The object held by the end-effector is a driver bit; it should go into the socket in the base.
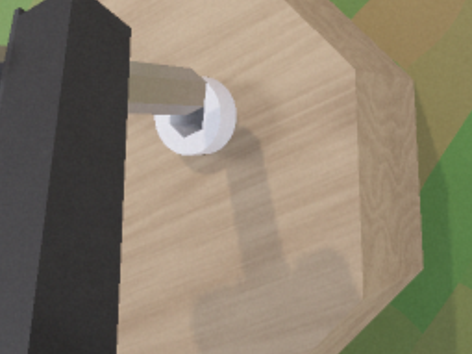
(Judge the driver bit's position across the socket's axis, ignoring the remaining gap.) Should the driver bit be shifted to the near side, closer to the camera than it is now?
No

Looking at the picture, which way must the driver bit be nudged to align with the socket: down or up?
Down

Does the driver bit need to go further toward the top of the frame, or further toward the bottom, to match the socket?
Further toward the bottom

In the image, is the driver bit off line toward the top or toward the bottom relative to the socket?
Toward the top
